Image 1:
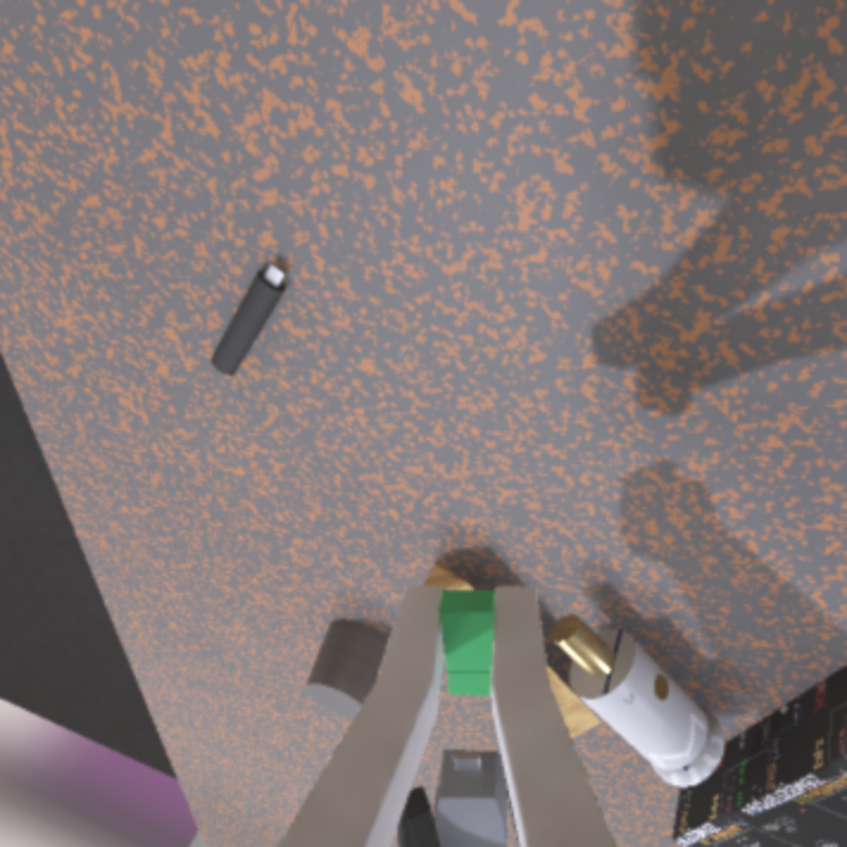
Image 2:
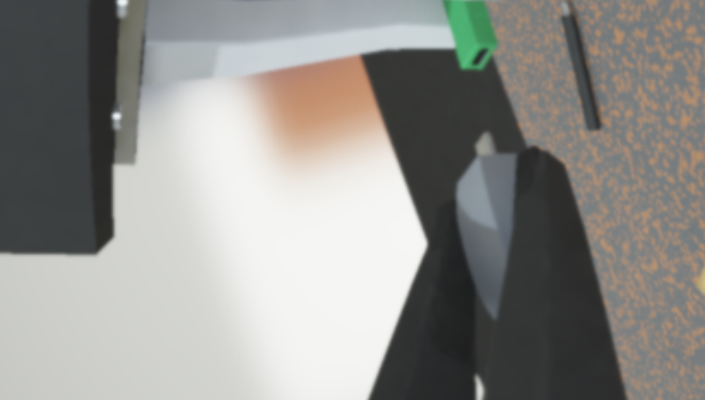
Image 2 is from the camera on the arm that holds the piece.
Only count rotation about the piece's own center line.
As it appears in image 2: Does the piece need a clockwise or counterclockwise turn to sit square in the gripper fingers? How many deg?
23° clockwise

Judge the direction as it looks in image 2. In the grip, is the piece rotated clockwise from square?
no

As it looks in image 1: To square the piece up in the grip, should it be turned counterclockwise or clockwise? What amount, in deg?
23° counterclockwise

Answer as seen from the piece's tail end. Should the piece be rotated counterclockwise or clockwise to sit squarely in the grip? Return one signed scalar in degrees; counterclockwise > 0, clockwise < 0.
-23
